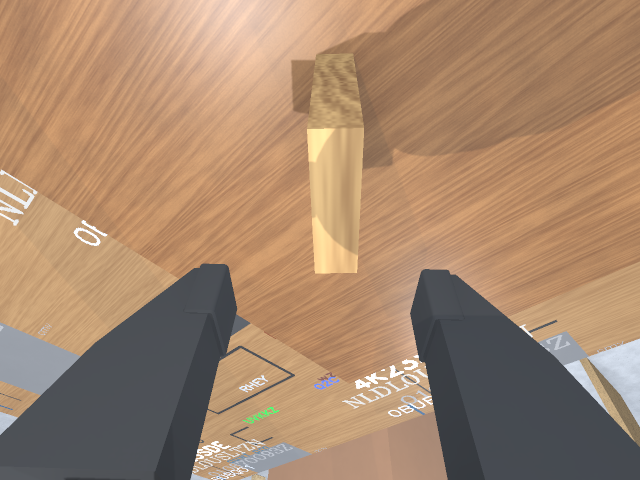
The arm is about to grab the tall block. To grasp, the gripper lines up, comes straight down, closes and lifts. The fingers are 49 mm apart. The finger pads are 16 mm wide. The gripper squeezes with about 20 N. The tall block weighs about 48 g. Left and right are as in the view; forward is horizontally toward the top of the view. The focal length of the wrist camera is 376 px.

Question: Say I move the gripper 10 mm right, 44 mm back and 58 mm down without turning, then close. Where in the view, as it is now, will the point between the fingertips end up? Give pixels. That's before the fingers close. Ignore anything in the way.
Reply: (347, 260)

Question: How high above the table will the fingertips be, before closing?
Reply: 57 mm

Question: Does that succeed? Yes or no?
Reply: No
